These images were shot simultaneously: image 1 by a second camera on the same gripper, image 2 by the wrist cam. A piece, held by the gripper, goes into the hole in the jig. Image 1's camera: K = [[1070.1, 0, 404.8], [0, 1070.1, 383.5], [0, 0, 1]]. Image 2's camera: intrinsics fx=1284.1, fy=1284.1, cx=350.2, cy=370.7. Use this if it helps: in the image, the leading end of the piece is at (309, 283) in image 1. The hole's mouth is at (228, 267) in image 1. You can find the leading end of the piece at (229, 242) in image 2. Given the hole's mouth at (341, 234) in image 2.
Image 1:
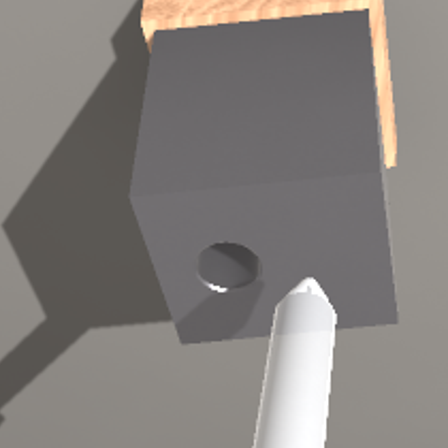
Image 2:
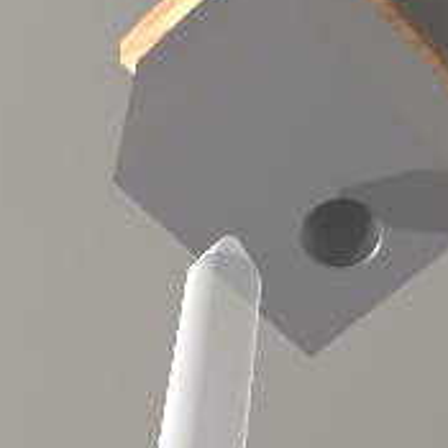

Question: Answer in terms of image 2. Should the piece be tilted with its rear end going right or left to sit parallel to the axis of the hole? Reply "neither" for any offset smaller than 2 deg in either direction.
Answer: right
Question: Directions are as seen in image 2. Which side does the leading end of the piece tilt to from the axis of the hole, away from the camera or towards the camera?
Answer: towards
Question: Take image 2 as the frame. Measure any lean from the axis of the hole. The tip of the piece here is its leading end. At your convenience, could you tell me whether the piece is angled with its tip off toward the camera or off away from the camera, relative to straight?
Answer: Toward
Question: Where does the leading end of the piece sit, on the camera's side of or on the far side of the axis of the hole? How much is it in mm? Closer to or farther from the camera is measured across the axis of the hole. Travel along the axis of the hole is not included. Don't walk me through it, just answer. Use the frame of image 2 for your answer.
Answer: camera's side, 5.9 mm
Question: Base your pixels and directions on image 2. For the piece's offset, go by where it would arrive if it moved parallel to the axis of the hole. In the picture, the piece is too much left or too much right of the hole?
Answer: Too much left
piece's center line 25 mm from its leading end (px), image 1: (294, 404)
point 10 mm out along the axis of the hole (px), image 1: (225, 315)
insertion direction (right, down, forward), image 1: [-0.06, -0.77, 0.64]
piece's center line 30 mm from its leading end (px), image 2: (205, 421)
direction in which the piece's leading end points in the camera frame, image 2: [0.01, -0.67, 0.74]
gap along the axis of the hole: 11.9 mm
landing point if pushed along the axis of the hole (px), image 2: (230, 198)
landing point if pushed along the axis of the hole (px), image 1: (308, 226)
